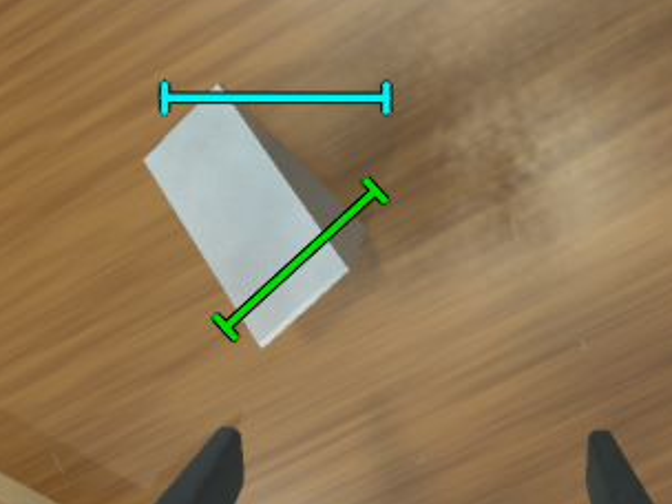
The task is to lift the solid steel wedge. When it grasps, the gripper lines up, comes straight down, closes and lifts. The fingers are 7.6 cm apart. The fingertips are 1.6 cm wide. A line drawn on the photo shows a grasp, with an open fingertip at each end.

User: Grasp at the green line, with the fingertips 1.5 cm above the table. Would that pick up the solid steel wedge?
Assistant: Yes
